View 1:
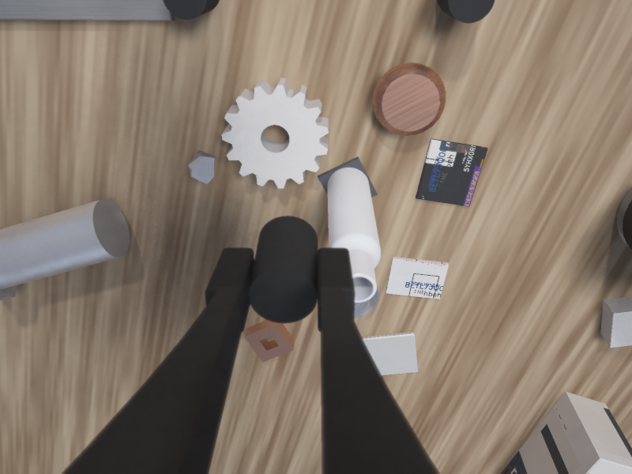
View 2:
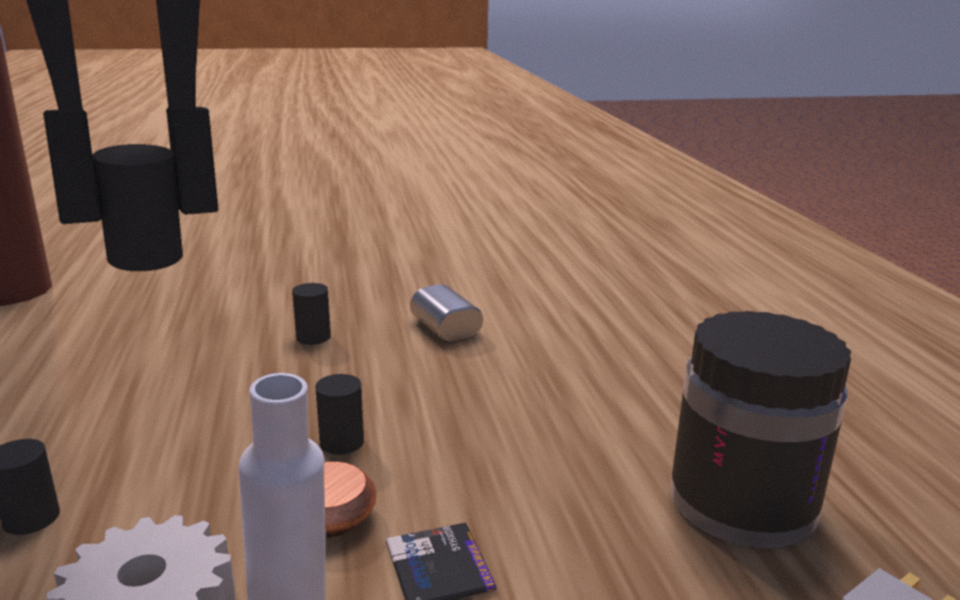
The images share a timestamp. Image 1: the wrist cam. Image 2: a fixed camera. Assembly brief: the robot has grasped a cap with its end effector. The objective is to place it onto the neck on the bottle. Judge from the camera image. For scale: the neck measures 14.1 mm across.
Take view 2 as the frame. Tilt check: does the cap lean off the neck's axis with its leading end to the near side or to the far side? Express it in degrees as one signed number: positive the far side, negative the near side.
0

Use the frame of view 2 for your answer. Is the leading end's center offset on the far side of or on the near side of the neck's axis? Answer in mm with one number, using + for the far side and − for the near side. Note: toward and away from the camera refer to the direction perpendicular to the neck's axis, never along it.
33
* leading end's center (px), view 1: (288,240)
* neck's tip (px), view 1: (358,288)
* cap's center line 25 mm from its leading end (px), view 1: (283,290)
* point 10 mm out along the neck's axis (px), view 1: (360,305)
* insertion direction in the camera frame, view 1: [0.00, -0.52, 0.85]
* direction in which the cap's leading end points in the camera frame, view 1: [0.01, -0.52, 0.85]
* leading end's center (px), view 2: (145,257)
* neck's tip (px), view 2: (278,387)
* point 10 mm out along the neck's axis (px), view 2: (277,352)
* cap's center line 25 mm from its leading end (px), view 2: (134,164)
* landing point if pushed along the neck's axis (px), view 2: (154,335)
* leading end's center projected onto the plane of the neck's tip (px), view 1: (291,205)

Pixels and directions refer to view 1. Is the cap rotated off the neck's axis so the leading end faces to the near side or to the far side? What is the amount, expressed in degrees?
0°

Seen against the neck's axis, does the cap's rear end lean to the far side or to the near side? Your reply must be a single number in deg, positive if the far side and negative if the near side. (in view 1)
0
